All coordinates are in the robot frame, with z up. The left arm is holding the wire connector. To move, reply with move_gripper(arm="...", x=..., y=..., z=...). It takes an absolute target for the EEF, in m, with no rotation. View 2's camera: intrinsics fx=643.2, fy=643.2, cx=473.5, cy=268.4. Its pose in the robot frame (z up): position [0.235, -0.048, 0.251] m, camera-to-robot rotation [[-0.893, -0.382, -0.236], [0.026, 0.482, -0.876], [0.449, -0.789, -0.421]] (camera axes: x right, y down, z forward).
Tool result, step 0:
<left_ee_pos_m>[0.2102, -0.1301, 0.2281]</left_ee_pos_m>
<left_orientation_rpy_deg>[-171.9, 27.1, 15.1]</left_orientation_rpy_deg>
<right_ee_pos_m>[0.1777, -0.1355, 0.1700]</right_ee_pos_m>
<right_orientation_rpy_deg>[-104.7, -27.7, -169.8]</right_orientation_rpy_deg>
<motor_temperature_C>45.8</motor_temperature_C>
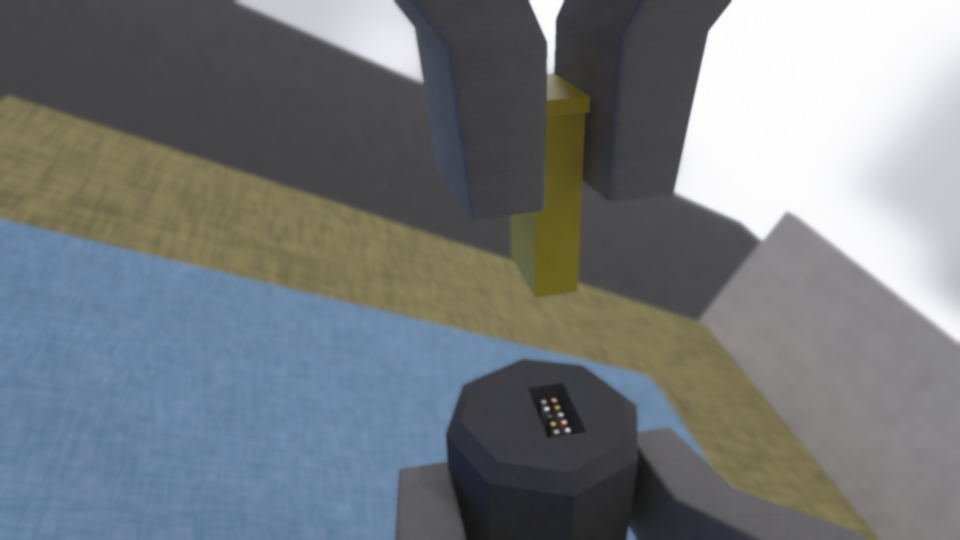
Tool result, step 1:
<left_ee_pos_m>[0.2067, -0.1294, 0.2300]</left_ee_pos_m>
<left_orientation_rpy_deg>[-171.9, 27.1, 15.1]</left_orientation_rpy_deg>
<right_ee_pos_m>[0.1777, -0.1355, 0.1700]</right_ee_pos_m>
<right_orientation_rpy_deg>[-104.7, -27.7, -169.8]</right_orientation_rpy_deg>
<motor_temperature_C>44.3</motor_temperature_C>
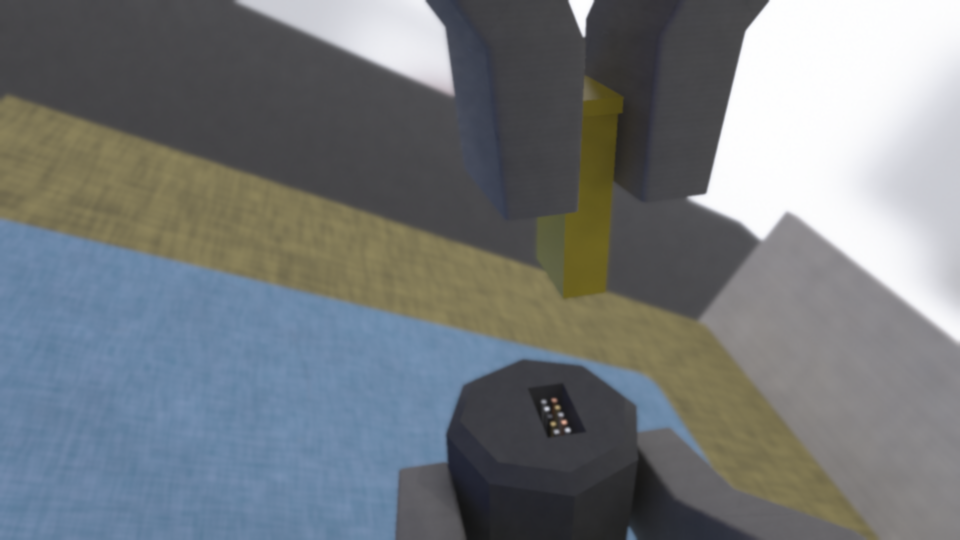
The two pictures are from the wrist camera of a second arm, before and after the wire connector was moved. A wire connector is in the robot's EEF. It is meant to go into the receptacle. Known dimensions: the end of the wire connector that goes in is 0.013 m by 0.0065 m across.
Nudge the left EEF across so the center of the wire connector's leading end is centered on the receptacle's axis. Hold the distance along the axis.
move_gripper(arm="left", x=0.2073, y=-0.1321, z=0.2297)

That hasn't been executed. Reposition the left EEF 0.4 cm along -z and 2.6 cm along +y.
move_gripper(arm="left", x=0.2067, y=-0.1034, z=0.2260)
